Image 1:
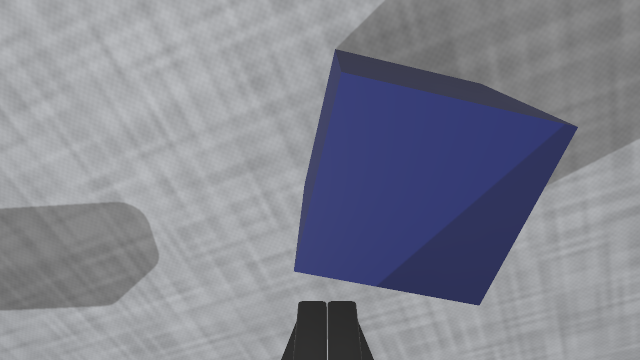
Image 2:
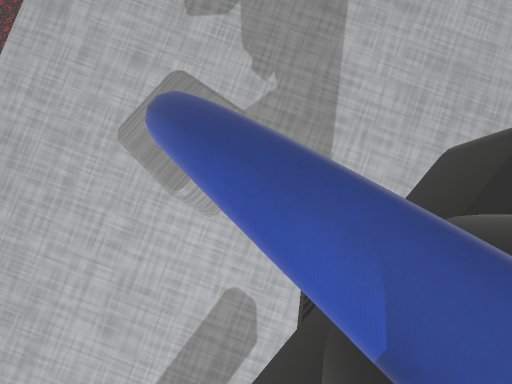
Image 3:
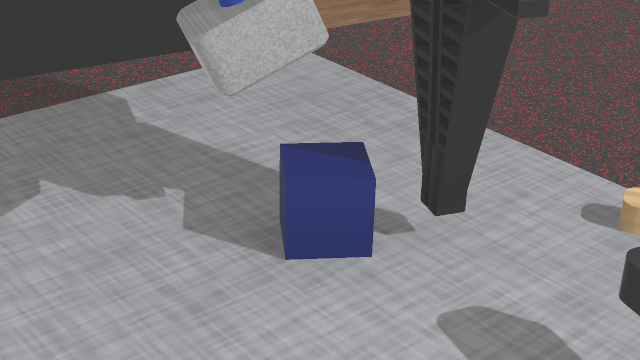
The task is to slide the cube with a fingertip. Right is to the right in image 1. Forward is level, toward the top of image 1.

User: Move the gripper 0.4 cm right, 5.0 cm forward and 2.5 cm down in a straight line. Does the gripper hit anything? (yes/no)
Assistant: yes
